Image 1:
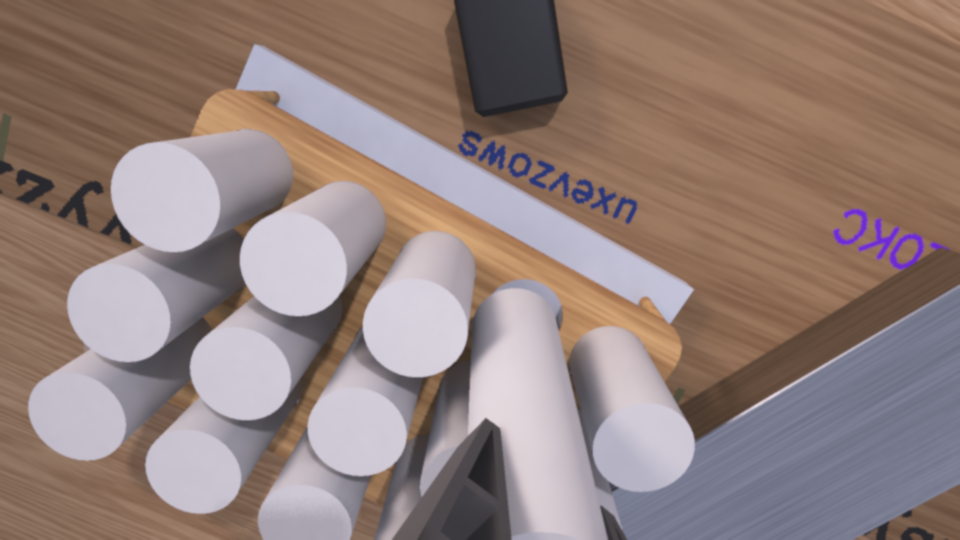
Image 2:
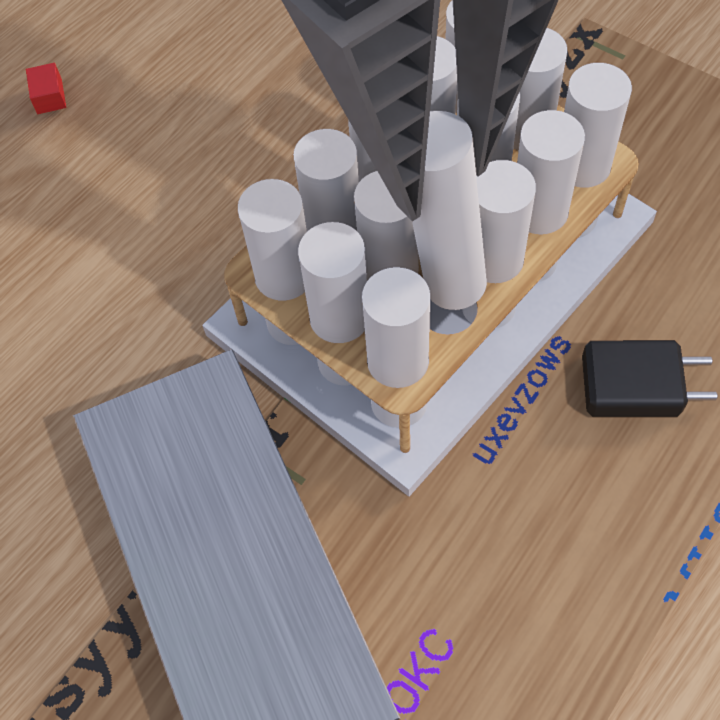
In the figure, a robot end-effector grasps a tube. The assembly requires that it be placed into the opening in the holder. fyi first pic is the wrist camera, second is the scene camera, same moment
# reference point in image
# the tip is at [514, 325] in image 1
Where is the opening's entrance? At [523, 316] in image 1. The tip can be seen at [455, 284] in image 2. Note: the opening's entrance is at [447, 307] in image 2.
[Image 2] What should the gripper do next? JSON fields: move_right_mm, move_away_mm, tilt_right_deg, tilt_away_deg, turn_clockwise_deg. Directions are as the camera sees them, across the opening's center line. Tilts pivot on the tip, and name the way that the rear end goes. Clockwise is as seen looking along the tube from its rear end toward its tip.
{"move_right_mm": -3.2, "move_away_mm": -3.4, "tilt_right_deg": 6, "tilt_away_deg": 0, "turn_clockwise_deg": 0}
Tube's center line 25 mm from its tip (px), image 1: [517, 364]
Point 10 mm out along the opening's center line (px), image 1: [524, 327]
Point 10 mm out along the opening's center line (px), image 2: [447, 296]
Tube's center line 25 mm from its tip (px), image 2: [451, 254]
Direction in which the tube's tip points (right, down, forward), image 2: [0.15, 0.45, 0.88]
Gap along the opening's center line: 15.5 mm
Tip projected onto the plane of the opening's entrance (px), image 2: [454, 301]
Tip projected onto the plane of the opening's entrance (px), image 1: [513, 309]

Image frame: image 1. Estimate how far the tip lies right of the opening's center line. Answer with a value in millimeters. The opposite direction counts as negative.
-3.4

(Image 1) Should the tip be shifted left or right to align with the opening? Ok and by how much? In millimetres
3.4 mm right
